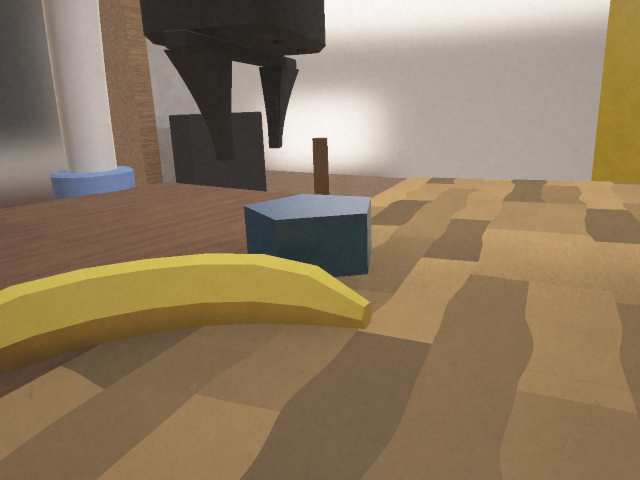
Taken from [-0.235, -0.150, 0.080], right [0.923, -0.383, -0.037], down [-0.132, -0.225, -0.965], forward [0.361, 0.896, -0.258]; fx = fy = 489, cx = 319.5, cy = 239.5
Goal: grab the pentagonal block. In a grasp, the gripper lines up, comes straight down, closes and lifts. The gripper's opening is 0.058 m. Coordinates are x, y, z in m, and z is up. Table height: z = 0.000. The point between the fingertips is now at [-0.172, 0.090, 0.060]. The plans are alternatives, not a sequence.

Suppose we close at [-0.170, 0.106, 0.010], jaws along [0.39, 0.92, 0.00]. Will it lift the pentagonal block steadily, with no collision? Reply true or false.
false

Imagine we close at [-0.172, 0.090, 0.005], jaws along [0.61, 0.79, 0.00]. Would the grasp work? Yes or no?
No

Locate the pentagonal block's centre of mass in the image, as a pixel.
[313, 233]

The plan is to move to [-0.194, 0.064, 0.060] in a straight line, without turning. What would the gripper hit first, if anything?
Nothing

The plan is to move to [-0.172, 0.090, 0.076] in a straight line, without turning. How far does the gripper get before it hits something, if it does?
All the way
